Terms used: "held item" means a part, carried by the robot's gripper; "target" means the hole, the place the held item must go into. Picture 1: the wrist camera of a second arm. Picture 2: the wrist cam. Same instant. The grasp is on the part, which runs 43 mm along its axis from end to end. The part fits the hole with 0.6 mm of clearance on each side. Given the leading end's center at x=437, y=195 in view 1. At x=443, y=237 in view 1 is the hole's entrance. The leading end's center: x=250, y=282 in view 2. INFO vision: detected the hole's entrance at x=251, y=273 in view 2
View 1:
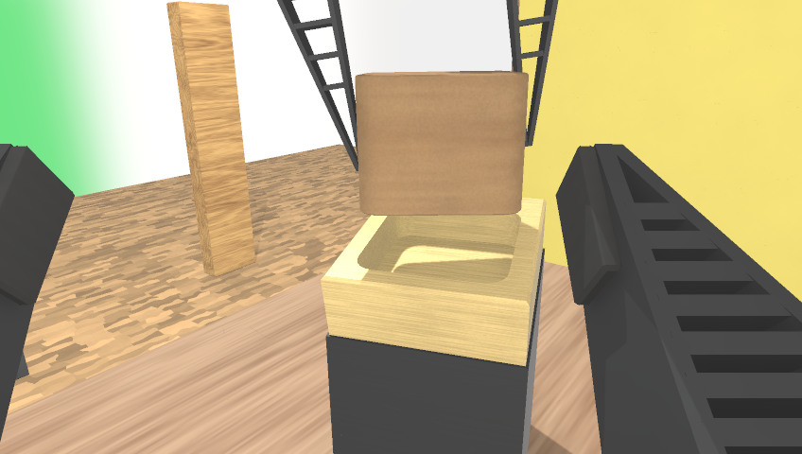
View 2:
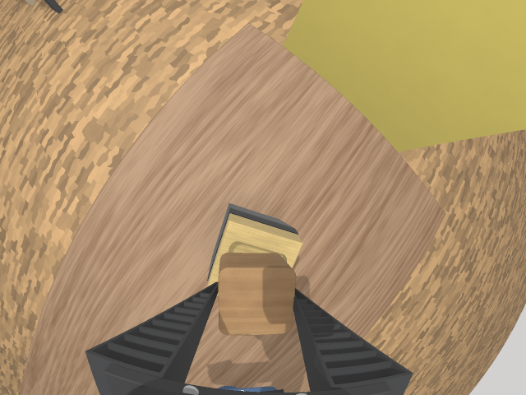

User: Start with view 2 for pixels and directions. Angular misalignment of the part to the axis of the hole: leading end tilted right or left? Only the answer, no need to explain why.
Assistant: Left

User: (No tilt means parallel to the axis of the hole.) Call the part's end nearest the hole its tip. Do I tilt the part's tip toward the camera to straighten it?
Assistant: Yes.

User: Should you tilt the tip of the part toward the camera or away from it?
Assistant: toward

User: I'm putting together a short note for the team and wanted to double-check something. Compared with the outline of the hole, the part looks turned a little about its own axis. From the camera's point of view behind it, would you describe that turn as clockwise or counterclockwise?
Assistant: Counterclockwise

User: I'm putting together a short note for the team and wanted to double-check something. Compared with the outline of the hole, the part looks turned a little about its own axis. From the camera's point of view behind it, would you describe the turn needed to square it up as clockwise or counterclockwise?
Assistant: Clockwise

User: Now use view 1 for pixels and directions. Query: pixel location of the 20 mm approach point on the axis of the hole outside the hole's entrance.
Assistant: x=441, y=189

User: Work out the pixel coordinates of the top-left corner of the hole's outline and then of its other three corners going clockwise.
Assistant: x=397, y=202, x=523, y=212, x=506, y=285, x=350, y=267

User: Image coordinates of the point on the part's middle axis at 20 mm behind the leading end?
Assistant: x=438, y=140

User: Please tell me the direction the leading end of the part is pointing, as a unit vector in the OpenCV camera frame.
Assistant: [0.01, 0.95, 0.30]

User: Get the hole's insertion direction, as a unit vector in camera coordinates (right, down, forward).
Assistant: [0.06, 0.88, 0.47]

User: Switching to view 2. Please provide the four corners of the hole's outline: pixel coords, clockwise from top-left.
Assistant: x=232, y=239, x=289, y=255, x=268, y=302, x=215, y=288

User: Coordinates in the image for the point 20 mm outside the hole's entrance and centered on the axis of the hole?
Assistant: x=252, y=284

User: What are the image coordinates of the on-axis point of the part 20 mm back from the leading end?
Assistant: x=253, y=291

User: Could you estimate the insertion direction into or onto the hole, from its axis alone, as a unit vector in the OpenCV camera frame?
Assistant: [-0.08, -0.20, 0.98]

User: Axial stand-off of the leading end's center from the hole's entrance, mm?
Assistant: 17.4 mm

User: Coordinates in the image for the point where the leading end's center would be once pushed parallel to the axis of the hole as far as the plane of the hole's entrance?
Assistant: x=250, y=272

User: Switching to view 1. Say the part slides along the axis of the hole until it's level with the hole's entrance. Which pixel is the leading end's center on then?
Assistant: x=439, y=237
